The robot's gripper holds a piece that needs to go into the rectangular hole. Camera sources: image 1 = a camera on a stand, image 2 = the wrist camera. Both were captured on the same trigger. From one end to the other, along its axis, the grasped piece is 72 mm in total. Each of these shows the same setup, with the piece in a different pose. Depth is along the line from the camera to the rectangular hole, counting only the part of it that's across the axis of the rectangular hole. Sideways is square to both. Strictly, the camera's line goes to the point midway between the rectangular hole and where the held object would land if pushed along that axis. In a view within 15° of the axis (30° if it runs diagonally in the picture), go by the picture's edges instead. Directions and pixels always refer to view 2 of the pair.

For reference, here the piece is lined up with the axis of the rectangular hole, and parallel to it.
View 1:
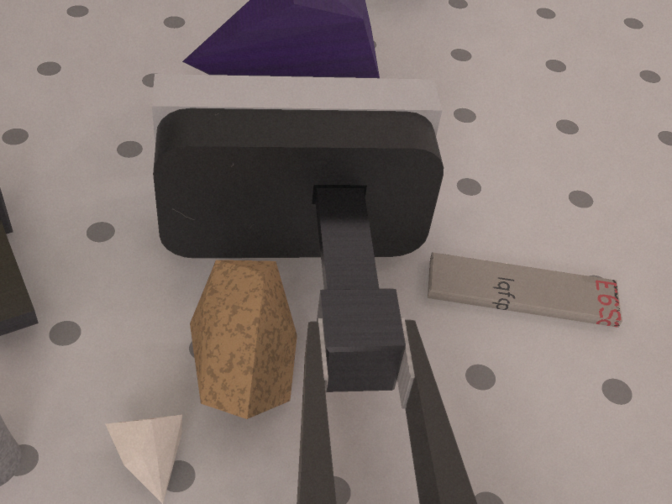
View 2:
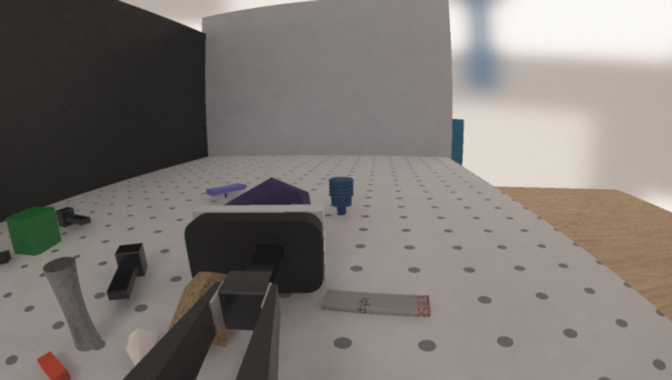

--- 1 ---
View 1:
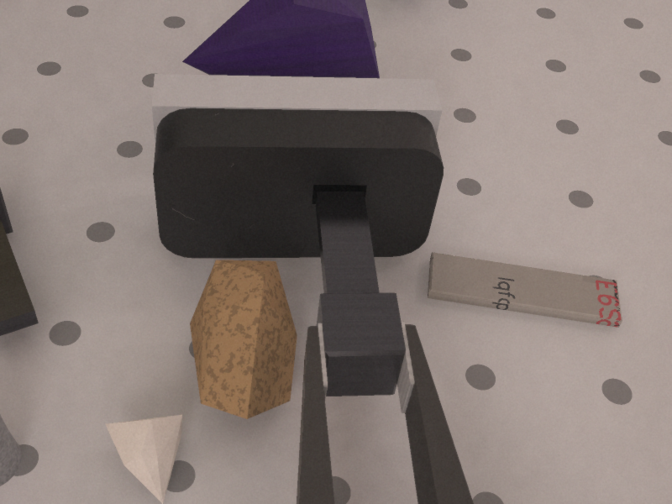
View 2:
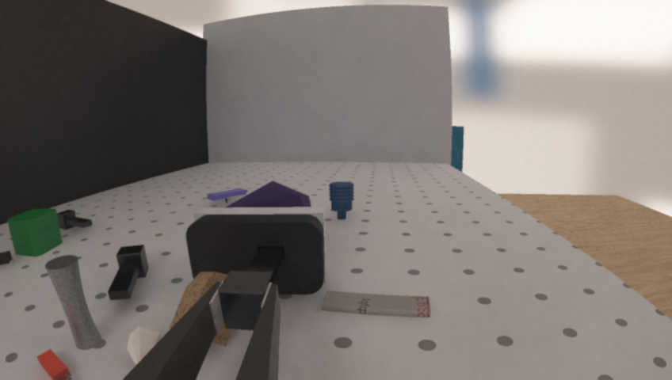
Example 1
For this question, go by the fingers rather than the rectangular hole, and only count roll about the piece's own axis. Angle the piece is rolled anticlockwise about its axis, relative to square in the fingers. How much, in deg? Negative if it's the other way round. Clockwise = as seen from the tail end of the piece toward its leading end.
-0.1
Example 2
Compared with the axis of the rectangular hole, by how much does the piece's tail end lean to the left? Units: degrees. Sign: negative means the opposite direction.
0.2
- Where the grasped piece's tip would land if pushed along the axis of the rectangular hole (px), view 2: [271, 252]
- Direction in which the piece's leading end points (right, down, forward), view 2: [-0.01, -0.20, 0.98]
